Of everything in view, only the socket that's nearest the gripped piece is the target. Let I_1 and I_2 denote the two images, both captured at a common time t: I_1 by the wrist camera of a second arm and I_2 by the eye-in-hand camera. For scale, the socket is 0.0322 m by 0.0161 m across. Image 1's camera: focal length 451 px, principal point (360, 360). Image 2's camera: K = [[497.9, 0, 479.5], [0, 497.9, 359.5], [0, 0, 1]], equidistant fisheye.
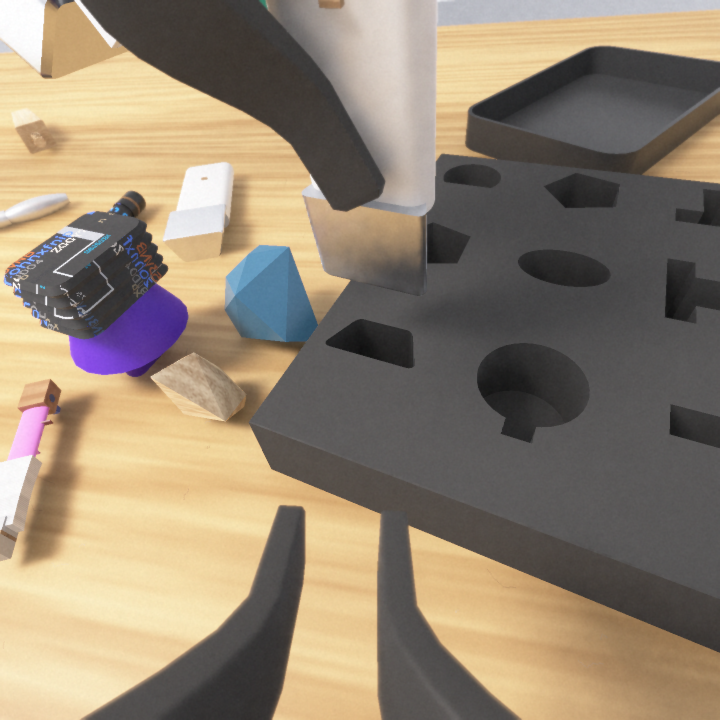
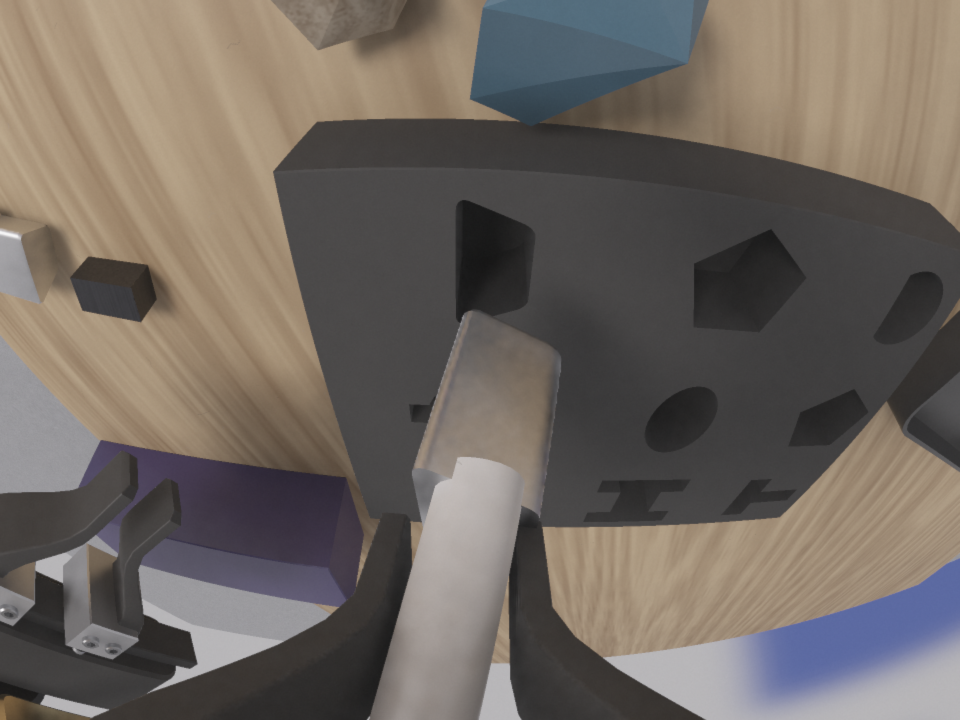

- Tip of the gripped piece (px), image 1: (381, 266)
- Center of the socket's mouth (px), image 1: (375, 340)
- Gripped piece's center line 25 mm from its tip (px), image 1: (372, 195)
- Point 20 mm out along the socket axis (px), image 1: (371, 294)
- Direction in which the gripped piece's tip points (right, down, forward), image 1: [0.13, 0.53, 0.84]
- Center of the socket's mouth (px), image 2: (493, 268)
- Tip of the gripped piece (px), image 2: (510, 380)
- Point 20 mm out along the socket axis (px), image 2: (492, 333)
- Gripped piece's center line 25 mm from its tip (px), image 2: (481, 511)
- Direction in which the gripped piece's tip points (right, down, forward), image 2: [0.20, -0.73, 0.66]
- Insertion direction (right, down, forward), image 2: [0.03, -0.72, 0.69]
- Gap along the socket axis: 29 mm
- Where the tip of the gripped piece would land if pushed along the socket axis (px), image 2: (508, 278)
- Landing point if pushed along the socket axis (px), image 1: (386, 335)

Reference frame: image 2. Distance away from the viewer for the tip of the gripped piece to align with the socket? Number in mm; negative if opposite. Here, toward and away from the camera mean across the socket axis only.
-3

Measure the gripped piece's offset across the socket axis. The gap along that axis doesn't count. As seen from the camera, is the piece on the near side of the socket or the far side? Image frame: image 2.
far

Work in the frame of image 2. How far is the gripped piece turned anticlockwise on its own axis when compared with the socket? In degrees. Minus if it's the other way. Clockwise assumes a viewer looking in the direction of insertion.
1

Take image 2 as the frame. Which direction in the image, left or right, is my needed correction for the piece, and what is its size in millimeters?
Left, 3 mm

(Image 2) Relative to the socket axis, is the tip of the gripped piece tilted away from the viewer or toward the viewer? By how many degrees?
1 degree toward

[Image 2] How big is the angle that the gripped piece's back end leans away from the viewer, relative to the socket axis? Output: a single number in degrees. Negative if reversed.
1

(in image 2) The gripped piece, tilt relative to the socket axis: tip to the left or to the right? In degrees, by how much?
10 degrees right

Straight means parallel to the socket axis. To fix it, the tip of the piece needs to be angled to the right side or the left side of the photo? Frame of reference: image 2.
It needs to be angled to the left side.

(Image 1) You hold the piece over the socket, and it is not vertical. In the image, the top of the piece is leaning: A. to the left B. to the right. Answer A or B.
A

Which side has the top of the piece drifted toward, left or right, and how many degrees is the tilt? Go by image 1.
Left, 3°
